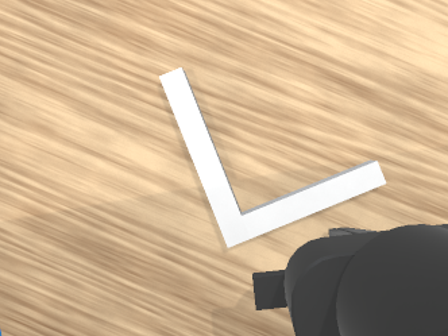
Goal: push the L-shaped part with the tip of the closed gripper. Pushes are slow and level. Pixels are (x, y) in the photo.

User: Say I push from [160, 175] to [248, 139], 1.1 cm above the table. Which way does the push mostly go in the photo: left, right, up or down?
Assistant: right

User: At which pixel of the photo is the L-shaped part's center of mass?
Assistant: [252, 175]

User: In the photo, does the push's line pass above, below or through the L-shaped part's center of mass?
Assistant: Above it

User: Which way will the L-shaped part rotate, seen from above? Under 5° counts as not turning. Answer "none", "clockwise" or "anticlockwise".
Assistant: clockwise
